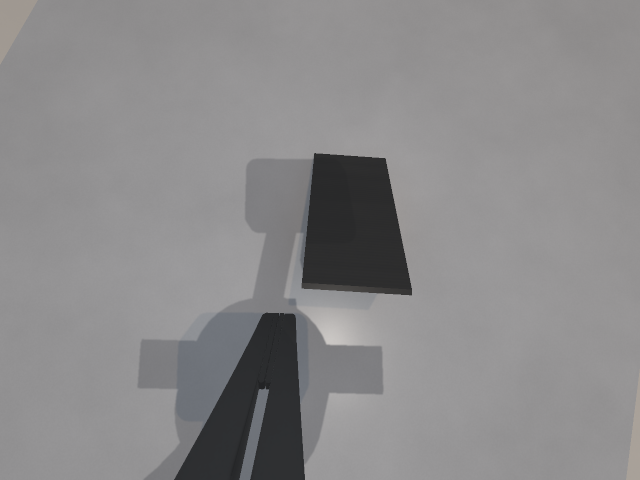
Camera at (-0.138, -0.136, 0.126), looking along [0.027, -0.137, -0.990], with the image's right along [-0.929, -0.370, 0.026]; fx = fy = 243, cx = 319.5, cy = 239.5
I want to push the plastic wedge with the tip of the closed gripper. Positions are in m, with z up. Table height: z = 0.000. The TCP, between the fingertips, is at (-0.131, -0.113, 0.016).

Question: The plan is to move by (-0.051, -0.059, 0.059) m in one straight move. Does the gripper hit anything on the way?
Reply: Yes.
